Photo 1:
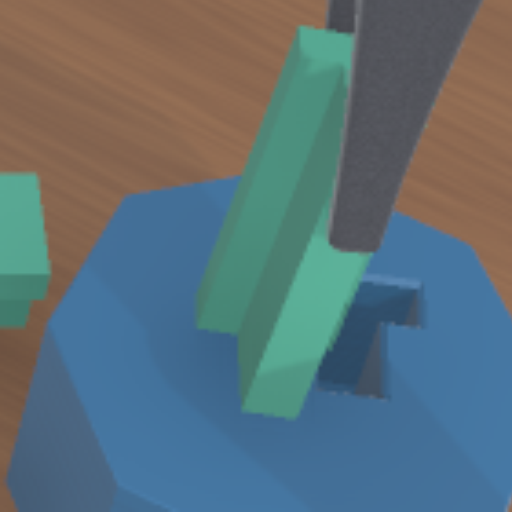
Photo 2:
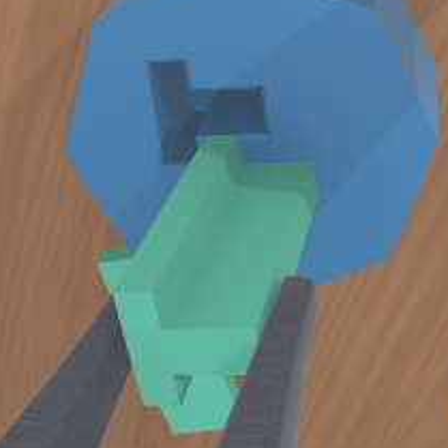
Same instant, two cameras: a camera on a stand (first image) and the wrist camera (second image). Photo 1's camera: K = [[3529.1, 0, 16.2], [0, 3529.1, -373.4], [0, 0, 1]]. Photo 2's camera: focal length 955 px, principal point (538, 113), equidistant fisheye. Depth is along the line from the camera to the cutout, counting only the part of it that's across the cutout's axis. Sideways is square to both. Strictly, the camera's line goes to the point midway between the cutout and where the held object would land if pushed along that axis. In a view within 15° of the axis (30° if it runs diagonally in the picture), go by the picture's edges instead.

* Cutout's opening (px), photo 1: (350, 331)
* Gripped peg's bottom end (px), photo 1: (265, 360)
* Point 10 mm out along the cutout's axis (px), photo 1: (363, 294)
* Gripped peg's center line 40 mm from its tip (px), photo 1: (331, 196)
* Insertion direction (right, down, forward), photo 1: [-0.16, 0.76, 0.63]
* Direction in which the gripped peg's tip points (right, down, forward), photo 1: [-0.23, 0.78, 0.58]
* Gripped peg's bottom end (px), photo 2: (264, 182)
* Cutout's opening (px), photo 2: (208, 115)
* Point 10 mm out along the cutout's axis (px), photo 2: (198, 135)
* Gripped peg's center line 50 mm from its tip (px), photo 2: (212, 305)
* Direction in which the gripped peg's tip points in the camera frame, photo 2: [-0.07, -0.37, 0.93]
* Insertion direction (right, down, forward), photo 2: [-0.11, -0.43, 0.90]
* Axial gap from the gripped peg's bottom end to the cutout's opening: 3 mm
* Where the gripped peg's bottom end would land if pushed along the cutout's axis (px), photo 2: (266, 175)
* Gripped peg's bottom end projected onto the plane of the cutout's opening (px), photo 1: (261, 372)
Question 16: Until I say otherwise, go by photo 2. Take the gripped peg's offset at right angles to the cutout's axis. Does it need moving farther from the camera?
No.
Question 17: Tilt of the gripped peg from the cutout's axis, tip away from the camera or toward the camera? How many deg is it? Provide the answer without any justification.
Away, 2 deg
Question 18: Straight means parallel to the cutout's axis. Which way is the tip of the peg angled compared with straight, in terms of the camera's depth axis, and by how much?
Away from the camera, 2°
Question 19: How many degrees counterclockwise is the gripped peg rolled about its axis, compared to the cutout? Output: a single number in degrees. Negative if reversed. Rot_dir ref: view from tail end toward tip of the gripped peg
1
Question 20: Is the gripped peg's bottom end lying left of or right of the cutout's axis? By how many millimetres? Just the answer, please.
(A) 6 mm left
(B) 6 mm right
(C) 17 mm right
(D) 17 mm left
C
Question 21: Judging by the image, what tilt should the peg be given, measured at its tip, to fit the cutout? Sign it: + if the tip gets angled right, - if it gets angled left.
-4°
